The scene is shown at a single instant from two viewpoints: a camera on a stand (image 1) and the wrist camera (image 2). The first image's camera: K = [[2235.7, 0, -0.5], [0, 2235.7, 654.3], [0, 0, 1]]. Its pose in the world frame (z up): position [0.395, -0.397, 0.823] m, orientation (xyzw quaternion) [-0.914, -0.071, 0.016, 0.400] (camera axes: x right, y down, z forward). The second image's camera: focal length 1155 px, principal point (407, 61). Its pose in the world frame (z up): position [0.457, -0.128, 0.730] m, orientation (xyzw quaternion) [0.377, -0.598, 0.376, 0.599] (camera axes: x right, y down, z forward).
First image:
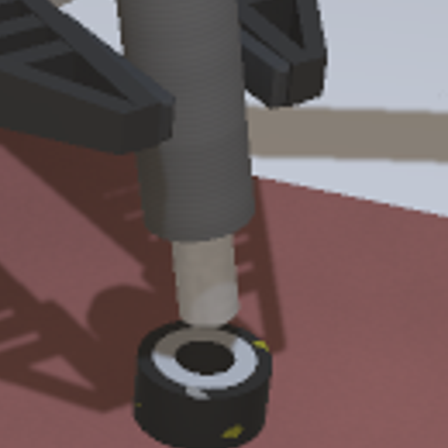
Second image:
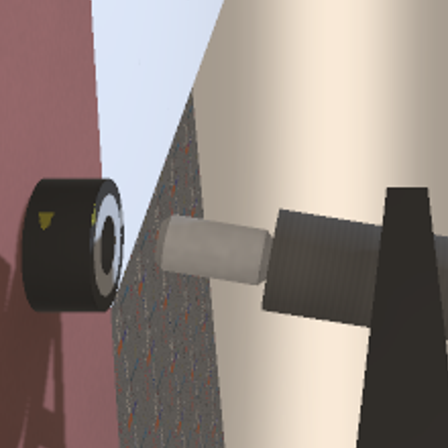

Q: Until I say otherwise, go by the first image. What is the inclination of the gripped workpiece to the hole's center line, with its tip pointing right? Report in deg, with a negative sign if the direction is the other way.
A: 10.5
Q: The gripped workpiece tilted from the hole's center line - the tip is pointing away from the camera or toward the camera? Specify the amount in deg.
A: 1.1° toward
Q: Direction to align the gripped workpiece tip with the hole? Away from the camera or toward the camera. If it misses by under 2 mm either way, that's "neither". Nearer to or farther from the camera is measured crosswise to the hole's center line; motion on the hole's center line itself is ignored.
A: neither
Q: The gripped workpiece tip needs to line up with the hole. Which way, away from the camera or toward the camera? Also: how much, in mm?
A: 0.6 mm away
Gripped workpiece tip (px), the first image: (210, 317)
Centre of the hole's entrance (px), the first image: (204, 357)
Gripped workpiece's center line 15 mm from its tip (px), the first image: (194, 173)
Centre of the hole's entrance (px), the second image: (107, 244)
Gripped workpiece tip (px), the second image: (159, 240)
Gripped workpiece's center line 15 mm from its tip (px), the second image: (310, 265)
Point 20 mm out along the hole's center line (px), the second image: (312, 245)
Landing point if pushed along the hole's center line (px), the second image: (108, 240)
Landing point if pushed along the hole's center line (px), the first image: (205, 361)
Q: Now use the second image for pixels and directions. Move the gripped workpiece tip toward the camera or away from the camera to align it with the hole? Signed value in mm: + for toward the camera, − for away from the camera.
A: 0.4
